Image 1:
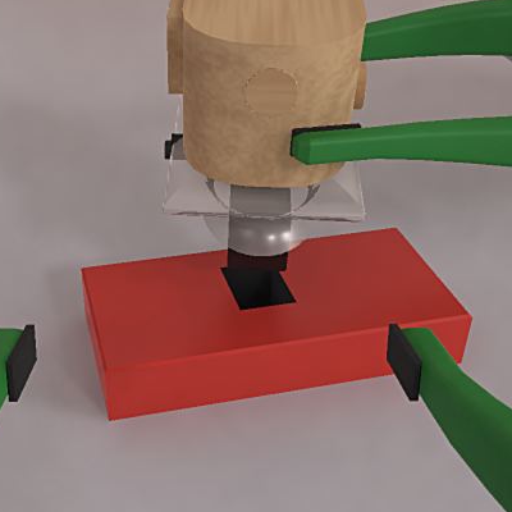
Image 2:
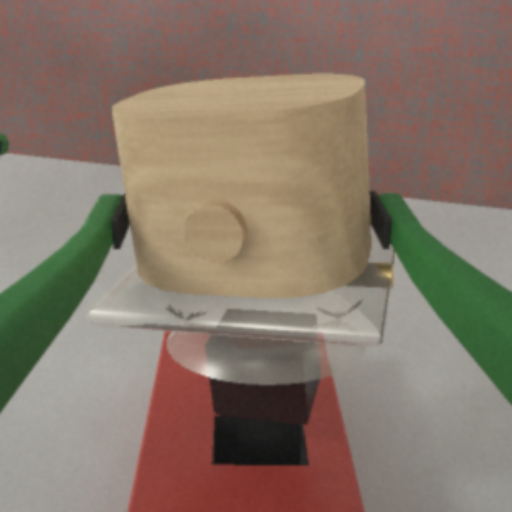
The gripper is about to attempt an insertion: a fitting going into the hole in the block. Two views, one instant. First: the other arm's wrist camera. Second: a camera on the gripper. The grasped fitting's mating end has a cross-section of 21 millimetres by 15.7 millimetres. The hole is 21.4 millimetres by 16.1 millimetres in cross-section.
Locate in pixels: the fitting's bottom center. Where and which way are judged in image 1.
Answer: (256, 246)

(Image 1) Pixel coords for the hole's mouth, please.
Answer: (257, 284)

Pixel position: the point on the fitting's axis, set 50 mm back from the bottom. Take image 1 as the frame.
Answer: (268, 79)

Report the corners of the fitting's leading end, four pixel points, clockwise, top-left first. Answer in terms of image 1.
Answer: (230, 224), (283, 226), (284, 271), (228, 268)

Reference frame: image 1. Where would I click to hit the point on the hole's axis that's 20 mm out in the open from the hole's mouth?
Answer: (260, 223)

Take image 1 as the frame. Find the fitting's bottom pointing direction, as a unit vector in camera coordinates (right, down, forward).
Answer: [0.00, 0.74, 0.67]

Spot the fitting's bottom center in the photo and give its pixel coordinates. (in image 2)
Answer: (269, 398)

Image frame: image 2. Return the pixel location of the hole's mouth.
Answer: (259, 439)

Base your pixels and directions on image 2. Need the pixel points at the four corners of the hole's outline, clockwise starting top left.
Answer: (214, 415), (302, 416), (309, 465), (211, 465)

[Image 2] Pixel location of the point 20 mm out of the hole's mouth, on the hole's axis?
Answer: (260, 365)

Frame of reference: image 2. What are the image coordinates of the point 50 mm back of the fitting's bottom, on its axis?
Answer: (248, 188)

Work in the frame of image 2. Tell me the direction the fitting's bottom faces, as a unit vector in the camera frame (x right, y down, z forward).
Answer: [0.10, 0.95, 0.28]

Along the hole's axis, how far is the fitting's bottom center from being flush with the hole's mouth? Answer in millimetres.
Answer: 11 mm

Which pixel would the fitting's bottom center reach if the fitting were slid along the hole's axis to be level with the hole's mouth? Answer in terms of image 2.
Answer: (267, 439)

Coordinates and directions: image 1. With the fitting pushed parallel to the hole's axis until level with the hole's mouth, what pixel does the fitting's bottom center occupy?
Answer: (254, 280)

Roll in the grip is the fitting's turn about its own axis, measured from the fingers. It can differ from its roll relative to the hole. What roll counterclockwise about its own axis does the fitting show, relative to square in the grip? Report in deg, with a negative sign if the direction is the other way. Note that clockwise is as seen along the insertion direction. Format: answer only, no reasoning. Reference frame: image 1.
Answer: -17

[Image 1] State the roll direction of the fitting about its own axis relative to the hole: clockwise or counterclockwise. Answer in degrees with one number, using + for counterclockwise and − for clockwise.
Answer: -17

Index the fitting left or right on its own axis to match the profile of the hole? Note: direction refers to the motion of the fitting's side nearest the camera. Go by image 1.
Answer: right

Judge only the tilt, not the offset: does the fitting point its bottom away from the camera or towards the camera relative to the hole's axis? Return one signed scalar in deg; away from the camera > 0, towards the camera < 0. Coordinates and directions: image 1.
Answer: 6

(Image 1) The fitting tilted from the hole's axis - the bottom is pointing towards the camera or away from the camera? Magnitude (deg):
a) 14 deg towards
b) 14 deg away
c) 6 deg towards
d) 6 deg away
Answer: d

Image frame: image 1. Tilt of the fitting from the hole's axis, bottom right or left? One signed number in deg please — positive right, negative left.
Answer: -1

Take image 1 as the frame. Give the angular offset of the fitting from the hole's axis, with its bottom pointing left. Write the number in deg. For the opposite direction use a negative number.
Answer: 1

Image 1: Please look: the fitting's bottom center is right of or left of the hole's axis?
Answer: left

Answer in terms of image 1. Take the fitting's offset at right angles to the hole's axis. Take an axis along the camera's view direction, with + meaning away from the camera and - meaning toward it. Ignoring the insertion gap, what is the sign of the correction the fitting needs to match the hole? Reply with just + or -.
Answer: -
